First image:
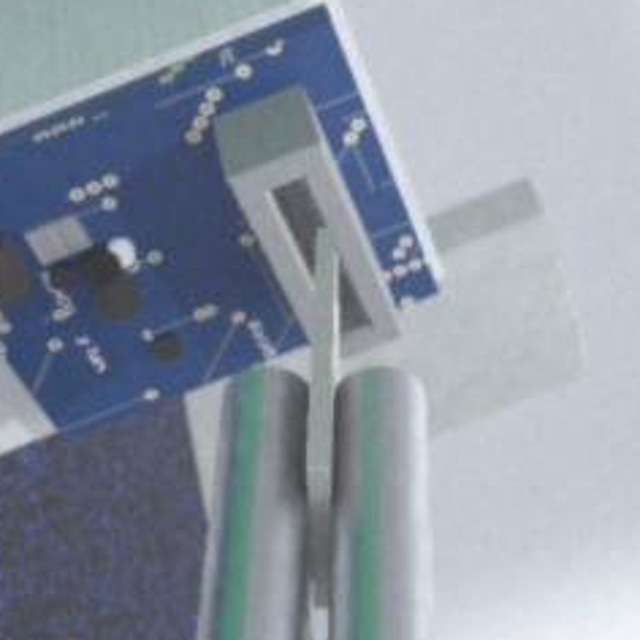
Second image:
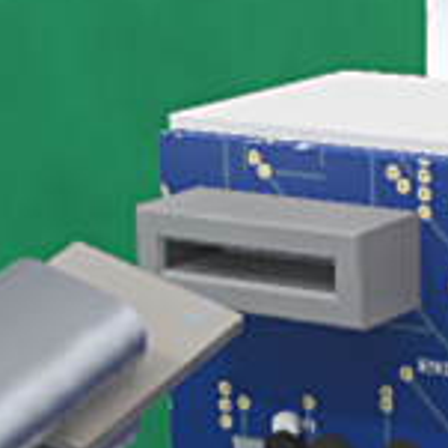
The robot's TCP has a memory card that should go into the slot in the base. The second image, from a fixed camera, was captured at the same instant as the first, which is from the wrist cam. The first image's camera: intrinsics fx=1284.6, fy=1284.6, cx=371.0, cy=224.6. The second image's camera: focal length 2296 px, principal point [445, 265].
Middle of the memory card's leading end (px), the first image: [329, 304]
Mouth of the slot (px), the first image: [321, 264]
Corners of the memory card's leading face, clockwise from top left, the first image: [317, 227], [336, 227], [340, 373], [322, 373]
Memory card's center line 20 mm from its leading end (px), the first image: [324, 443]
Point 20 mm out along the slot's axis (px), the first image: [354, 373]
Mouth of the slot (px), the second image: [244, 267]
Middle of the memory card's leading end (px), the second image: [159, 284]
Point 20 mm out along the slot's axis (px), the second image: [143, 303]
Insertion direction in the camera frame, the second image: [0.51, -0.21, 0.83]
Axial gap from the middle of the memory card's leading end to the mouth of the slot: 11.9 mm
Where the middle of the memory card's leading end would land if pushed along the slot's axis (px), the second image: [218, 263]
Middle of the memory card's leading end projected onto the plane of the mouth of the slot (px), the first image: [311, 242]
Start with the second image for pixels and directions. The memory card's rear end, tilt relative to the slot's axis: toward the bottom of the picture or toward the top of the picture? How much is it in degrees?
13 deg down
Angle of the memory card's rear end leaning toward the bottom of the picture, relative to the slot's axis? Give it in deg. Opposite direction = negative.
13
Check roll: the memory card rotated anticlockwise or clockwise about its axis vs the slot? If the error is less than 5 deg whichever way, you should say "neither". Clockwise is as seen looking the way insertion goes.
Clockwise
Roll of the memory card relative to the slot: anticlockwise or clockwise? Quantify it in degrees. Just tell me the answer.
18 deg clockwise
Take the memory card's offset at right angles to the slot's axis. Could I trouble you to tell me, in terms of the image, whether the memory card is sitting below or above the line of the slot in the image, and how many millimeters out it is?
Above, 1.4 mm
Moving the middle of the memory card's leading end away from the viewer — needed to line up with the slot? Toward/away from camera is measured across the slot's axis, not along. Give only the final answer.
No
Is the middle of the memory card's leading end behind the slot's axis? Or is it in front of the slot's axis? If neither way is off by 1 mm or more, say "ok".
Behind
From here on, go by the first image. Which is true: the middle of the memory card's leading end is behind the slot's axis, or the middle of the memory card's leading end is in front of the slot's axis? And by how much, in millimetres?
3.9 mm in front
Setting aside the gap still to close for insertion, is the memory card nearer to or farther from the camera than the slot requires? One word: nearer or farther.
nearer
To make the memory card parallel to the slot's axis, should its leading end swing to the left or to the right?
Left
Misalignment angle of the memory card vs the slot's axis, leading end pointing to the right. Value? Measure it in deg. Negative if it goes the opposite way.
13
